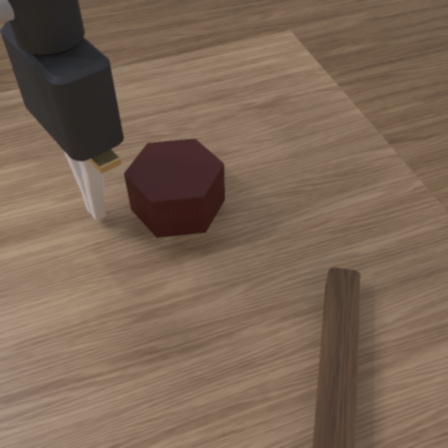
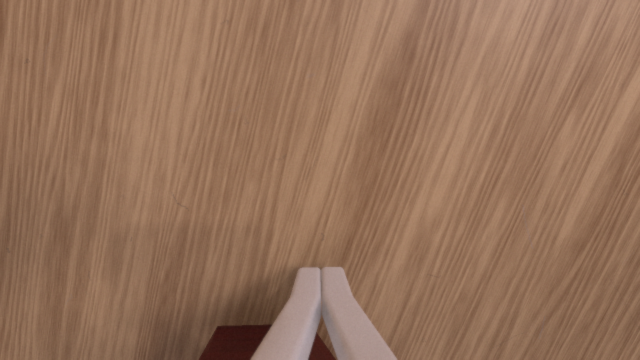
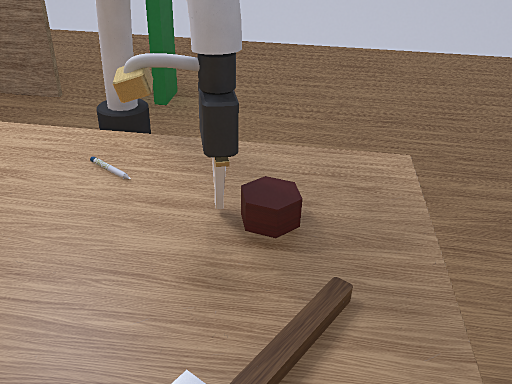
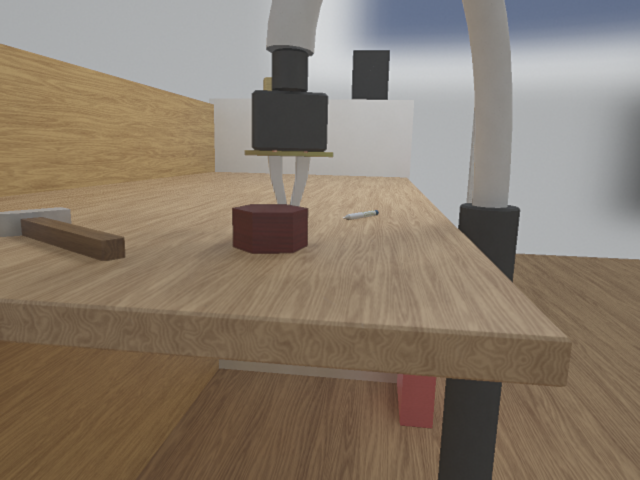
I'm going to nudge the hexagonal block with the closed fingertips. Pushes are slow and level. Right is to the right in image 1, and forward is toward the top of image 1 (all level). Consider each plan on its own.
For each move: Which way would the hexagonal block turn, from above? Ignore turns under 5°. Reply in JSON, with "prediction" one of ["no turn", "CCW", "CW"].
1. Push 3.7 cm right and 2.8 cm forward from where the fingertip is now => {"prediction": "CW"}
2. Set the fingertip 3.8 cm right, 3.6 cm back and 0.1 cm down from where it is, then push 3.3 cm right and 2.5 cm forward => {"prediction": "CCW"}
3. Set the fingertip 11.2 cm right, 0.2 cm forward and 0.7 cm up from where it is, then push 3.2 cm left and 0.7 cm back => {"prediction": "CW"}
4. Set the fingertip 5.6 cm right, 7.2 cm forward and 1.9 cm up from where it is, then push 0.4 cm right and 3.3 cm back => {"prediction": "no turn"}
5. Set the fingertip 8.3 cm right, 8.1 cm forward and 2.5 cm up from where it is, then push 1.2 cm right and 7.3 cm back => {"prediction": "CW"}
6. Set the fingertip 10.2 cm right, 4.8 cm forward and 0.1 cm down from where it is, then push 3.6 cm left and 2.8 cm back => {"prediction": "no turn"}
